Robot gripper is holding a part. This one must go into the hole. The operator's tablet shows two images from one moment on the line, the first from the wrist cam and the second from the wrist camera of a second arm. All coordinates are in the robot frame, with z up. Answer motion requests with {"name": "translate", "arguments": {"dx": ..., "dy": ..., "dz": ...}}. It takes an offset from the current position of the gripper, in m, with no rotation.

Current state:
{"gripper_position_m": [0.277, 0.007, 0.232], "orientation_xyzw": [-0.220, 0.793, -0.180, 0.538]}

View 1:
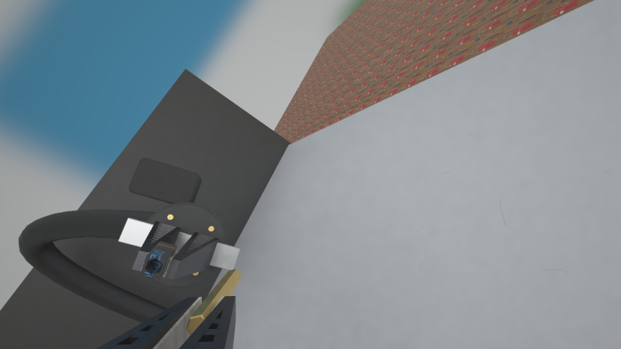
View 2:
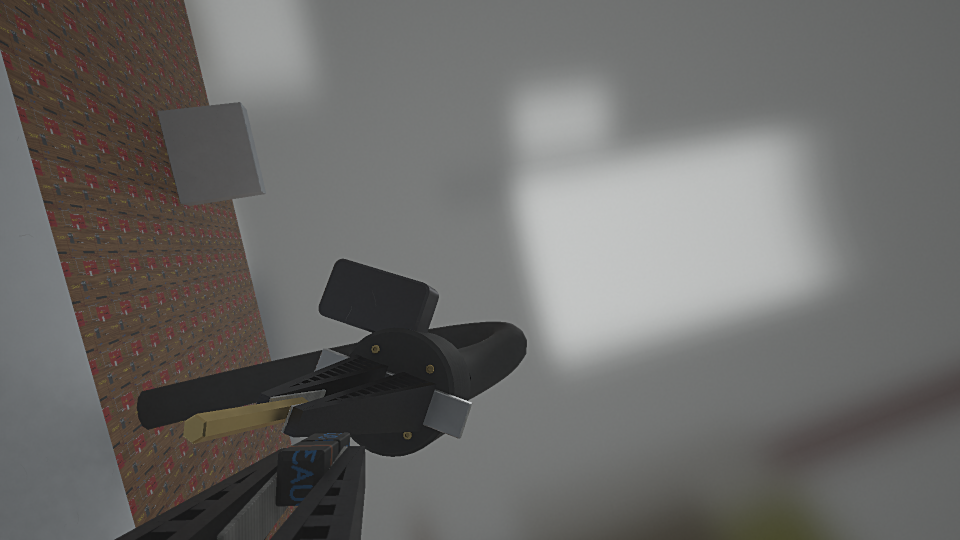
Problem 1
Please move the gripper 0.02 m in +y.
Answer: {"name": "translate", "arguments": {"dx": 0.000, "dy": 0.020, "dz": 0.000}}
